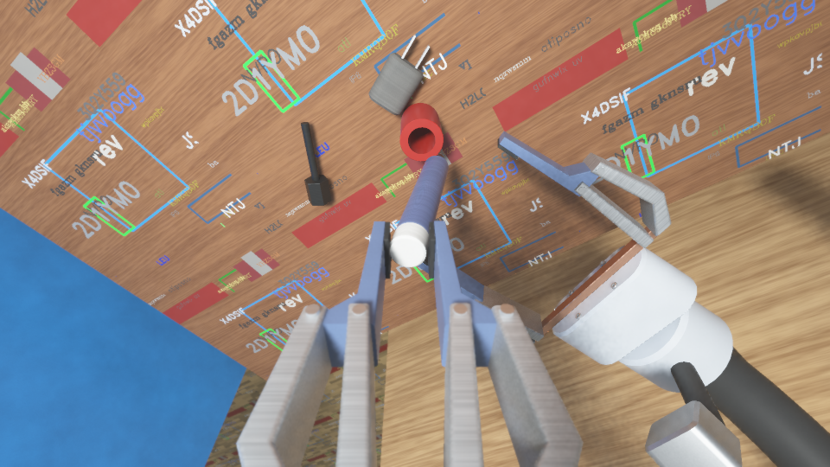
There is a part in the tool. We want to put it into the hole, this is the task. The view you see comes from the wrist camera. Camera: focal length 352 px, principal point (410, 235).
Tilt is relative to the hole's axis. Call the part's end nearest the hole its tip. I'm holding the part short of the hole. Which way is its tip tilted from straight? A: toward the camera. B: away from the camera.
B

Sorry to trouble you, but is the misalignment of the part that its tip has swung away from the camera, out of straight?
Yes

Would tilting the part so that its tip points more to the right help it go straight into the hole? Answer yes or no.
no

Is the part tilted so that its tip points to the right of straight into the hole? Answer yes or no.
yes

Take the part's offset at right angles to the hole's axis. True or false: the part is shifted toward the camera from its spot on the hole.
False

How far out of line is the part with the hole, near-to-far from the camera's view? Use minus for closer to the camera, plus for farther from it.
+10.5 mm

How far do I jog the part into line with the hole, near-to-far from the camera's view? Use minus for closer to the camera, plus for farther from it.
-10.5 mm

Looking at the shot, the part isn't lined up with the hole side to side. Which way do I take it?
Left

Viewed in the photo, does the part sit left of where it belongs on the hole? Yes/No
No

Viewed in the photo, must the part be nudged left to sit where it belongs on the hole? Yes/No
Yes
